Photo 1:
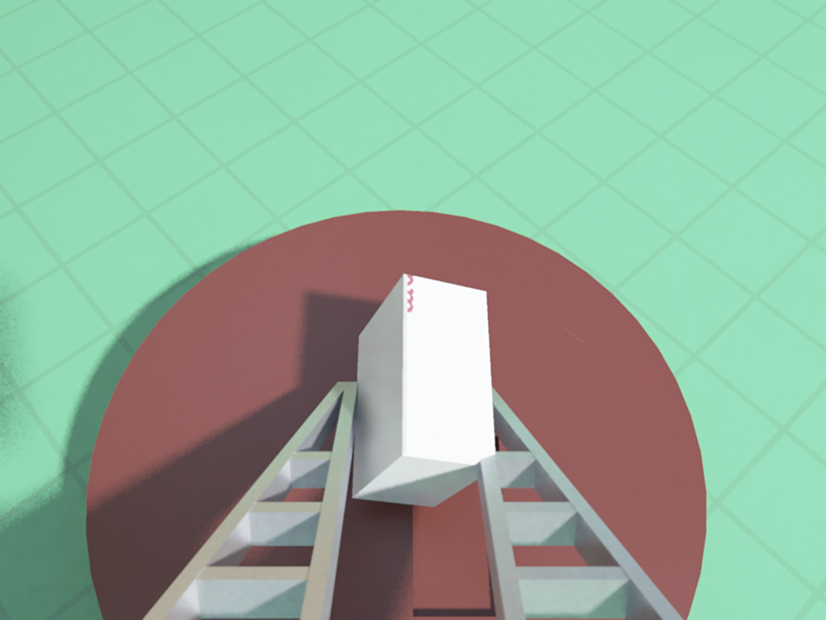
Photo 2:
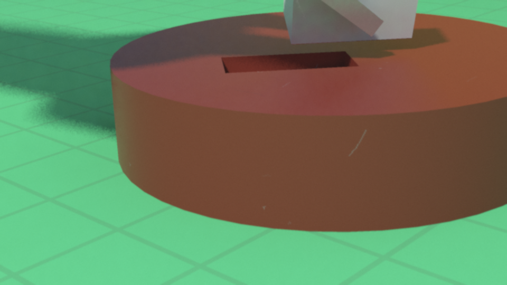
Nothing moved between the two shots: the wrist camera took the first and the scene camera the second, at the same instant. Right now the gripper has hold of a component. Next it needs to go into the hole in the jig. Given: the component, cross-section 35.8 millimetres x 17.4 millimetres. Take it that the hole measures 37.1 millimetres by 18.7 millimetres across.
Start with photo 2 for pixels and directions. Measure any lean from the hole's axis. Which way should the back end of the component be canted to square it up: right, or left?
It should be canted left.
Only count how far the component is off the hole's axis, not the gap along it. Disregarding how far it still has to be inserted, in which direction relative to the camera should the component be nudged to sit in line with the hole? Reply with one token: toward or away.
toward
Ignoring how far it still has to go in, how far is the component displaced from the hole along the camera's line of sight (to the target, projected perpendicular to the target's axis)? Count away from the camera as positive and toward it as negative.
+17 mm
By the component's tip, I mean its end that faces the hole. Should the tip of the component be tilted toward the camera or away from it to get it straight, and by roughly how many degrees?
Toward the camera, 22°
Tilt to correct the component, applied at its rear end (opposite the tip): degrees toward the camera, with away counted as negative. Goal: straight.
-22°
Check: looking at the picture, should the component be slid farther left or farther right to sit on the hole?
Farther left
